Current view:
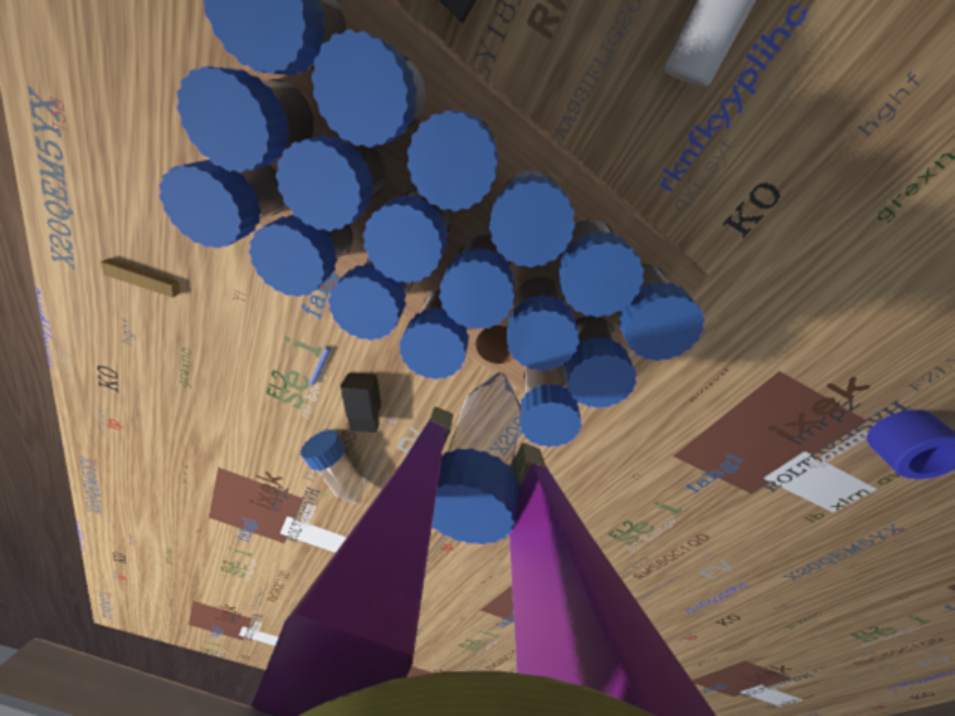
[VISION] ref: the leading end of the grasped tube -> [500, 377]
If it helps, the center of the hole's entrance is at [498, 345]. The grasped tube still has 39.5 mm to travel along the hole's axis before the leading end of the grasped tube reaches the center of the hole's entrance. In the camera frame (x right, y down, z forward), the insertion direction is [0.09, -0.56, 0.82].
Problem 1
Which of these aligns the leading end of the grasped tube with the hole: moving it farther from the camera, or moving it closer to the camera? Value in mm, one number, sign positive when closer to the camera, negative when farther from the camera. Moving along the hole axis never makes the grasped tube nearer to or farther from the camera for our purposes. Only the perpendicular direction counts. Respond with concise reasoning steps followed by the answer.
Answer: Tip at [500, 377], hole at [498, 345]
Gap along the axis ≈ 39.5 mm
Pushed straight in, it lands at [503, 334]
Its miss has a component of 11.5 px closer to the camera
Scale that way ≈ 1.55 px/mm
Offset = 11.5 / 1.55 = 7.4 mm
Answer: -7.4
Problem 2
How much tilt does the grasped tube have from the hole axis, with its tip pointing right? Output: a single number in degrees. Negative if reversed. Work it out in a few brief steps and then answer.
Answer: Tip at [500, 377]
50 mm back along its center line: [479, 460]
If it were straight, that would be at [494, 461]
The difference has a component of 15.3 px left
At about 2.8 px/mm, that's 15.3 / 2.8 = 5.5 mm
Its back end leans asin(5.5 / 50) = 6° that way, so its tip points right
Answer: +6
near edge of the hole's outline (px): [499, 325]
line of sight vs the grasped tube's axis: 38 degrees
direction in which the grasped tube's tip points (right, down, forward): [0.20, -0.55, 0.81]
